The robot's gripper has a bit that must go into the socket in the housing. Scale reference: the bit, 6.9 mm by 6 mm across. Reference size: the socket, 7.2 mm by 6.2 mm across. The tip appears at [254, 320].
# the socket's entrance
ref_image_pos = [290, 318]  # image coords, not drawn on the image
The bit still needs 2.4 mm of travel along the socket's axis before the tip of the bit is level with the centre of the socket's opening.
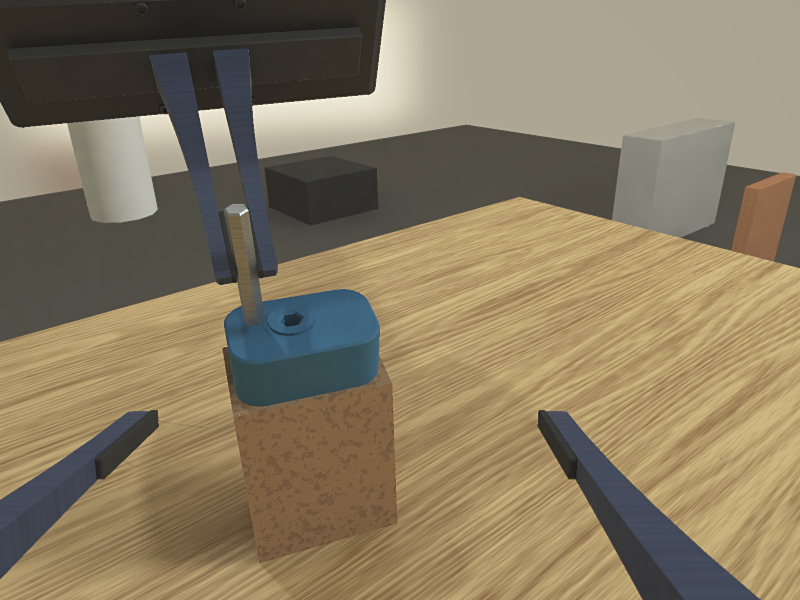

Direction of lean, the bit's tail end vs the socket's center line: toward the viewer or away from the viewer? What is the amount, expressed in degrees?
toward, 2.4°
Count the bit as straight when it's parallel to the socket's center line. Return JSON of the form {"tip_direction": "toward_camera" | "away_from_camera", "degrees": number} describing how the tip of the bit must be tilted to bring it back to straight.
{"tip_direction": "toward_camera", "degrees": 2.4}
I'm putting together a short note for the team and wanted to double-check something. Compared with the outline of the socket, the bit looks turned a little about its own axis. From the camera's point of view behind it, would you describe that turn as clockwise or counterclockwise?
Clockwise
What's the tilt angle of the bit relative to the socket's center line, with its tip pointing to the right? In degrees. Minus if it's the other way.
1.4
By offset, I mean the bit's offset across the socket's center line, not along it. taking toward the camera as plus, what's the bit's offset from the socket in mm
+2.1 mm
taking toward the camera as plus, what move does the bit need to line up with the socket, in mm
-2.1 mm
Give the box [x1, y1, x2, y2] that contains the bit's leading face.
[245, 315, 263, 326]
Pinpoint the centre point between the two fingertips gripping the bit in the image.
[247, 277]
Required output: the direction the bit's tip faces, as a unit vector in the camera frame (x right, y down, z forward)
[-0.04, 0.77, 0.64]
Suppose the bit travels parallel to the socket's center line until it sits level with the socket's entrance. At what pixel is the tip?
[255, 326]
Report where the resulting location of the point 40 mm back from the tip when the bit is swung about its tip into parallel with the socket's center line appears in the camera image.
[240, 213]
